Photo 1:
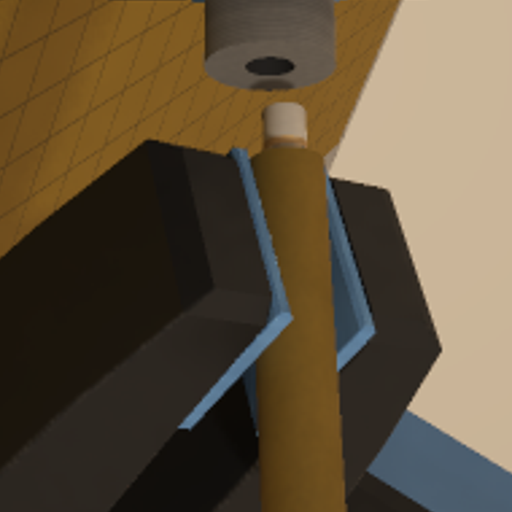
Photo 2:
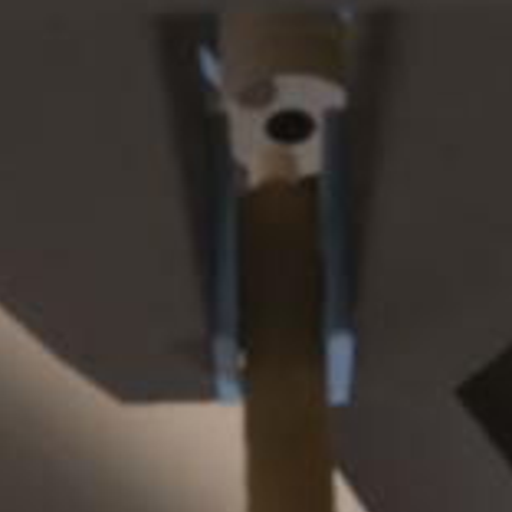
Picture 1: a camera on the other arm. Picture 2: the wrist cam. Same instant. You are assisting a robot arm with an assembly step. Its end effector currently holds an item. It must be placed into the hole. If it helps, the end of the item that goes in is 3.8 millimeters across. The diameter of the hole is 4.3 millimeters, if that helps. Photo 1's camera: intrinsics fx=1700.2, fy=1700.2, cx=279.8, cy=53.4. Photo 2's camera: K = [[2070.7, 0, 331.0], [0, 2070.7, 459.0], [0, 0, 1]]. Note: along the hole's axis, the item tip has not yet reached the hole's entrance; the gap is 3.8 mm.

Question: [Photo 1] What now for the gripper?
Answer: Tilt the item's rear end 4.1° away from the camera, pivoting on its tip. Move the item 0.0011 m left and 0.0009 m toward the camera. Then guide it straight in.
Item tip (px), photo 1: [283, 110]
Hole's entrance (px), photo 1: [270, 66]
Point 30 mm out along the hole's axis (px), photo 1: [274, 411]
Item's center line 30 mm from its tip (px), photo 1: [300, 455]
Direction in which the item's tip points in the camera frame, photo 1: [-0.04, -0.89, 0.45]
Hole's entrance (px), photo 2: [290, 127]
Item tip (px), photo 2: [274, 160]
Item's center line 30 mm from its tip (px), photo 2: [289, 478]
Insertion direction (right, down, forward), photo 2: [-0.04, -0.81, 0.59]
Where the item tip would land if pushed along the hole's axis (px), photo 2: [273, 126]
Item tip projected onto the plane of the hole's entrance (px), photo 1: [282, 70]

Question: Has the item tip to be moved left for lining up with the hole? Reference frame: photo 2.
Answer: No
